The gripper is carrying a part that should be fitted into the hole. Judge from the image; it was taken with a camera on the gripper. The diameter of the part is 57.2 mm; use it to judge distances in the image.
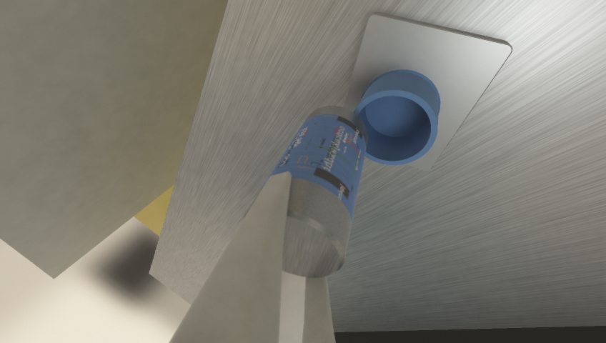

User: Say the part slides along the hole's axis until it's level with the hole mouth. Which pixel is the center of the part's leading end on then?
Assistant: (338, 129)

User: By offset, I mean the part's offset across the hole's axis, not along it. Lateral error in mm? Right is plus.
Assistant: -40.3 mm

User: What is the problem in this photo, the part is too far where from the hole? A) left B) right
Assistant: A

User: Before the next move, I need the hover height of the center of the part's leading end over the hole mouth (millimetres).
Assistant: 11.8 mm

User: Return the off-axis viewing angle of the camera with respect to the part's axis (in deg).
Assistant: 32°

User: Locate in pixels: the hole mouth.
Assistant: (390, 131)

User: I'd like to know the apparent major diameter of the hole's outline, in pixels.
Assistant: 76 px

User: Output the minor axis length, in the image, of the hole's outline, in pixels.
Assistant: 65 px

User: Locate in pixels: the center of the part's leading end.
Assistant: (334, 135)

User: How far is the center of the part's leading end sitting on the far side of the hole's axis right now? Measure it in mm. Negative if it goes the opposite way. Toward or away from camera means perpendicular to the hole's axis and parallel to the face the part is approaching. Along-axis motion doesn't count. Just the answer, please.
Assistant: 18.5

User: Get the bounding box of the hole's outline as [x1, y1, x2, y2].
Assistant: [354, 96, 430, 161]

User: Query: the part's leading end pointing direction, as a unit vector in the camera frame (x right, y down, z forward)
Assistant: [0.31, -0.61, 0.73]

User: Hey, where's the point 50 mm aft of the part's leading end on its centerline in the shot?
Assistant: (319, 171)

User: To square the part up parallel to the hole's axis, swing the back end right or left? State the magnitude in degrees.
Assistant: left, 6°
